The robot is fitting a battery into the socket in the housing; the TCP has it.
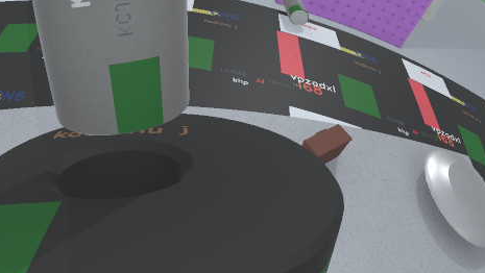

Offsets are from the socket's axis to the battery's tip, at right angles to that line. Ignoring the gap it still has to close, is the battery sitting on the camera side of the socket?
Yes
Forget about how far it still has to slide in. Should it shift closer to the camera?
No
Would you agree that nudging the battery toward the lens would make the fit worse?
Yes
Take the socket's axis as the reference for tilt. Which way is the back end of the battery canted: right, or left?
It's canted left.
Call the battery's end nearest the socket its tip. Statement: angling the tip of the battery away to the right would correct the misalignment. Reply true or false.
false
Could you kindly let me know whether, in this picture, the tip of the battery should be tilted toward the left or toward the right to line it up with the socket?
The tip should be tilted toward the left.
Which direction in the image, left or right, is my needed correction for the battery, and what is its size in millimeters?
Left, 1.4 mm
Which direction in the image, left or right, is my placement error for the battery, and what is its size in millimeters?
Right, 1.4 mm
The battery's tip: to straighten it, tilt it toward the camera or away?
Toward, by 10°.
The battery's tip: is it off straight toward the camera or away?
Away, by 10°.
